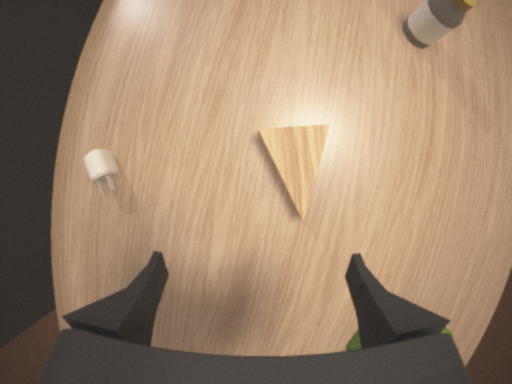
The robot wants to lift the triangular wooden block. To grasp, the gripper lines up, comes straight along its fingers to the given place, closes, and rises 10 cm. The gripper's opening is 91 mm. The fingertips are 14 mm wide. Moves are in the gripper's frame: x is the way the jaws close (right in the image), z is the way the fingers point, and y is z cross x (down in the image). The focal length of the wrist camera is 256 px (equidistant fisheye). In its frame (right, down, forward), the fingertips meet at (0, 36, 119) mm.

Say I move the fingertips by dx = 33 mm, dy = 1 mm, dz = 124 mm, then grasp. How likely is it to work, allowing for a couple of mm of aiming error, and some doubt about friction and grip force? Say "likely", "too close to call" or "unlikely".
unlikely

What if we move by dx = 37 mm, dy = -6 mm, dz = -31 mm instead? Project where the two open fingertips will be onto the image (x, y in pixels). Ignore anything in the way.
(232, 315) and (437, 297)

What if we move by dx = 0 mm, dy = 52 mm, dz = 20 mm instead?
(190, 294) and (322, 296)

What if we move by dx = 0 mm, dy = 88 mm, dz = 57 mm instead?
(205, 286) and (308, 287)

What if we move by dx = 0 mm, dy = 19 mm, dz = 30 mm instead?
(185, 250) and (328, 251)
